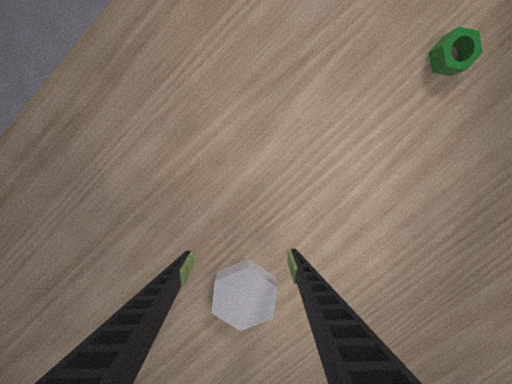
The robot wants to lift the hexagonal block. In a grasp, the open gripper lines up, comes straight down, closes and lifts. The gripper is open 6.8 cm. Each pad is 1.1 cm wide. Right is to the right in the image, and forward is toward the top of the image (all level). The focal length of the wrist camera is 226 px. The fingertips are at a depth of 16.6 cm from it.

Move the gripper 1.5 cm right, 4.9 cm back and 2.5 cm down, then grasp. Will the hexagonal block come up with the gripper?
No

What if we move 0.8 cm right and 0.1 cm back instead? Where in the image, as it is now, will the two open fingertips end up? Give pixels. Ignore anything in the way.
[205, 258] and [298, 256]

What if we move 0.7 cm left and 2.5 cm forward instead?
[182, 225] and [278, 223]
